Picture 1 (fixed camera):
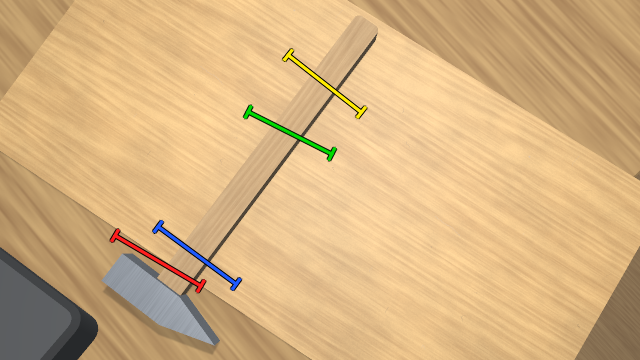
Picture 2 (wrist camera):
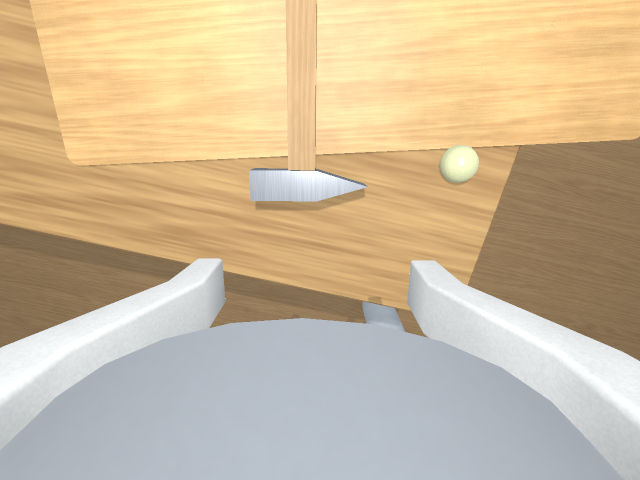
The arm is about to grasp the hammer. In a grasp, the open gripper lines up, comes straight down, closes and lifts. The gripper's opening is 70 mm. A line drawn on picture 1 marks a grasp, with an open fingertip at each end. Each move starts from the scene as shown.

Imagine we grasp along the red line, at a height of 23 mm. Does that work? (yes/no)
no

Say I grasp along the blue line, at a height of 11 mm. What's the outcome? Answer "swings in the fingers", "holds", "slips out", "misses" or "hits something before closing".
holds
